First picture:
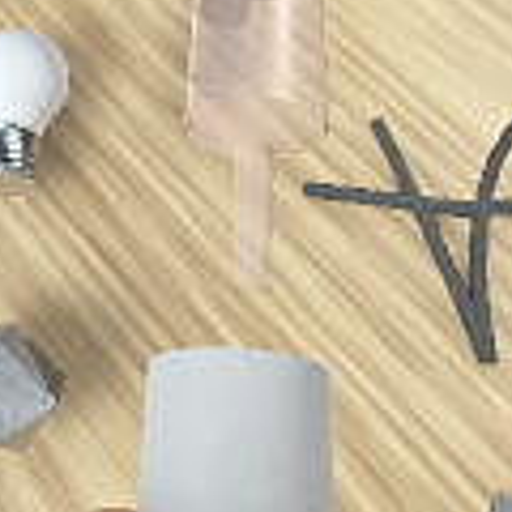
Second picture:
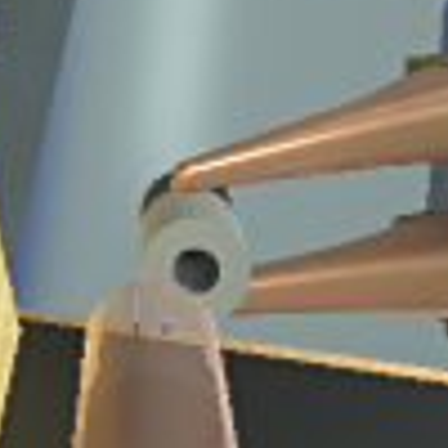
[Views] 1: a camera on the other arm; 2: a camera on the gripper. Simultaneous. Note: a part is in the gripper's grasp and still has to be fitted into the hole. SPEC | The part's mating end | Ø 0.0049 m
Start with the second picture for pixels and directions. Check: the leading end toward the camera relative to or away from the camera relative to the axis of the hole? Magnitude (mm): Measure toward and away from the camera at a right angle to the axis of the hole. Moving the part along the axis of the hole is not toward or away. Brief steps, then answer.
The second picture: leading end at (150, 283), hole at (195, 271)
The first picture: leading end at (253, 288), hole at (239, 370)
Let g be the gap along the axis, d the offset away from the second picture's camera, and s the offset to the right in the second picture
s ≈ -8.0 mm
In the second picture it looks 0.9 mm out along the axis: 0.37 g + 0.93 d + 0.06 s = 0.9
In the first picture it looks 9.3 mm out along the axis: 0.98 g + 0.04 d + 0.2 s = 9.3
Solving: g = 11.2 mm, d = -3.0 mm
=> toward, 3.0 mm
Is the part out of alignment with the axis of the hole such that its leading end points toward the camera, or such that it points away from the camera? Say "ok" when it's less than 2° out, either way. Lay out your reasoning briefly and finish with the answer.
Leading end at (150, 283)
30 mm back along its center line: (152, 370)
If it were straight, that would be at (153, 370)
The difference has a component of 0.2 px away from the camera
At about 7.04 px/mm, that's 0.2 / 7.04 = 0.0 mm
Its tail end leans asin(0.0 / 30) = 0° that way
=> ok
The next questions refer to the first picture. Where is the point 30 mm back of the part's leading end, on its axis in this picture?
(257, 70)
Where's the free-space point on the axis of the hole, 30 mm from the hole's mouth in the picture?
(246, 116)
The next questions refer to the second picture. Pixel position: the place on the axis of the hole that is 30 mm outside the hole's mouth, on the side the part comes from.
(208, 349)
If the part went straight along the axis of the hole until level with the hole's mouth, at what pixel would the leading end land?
(149, 258)
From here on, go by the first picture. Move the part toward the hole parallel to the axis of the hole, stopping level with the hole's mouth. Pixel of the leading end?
(251, 387)
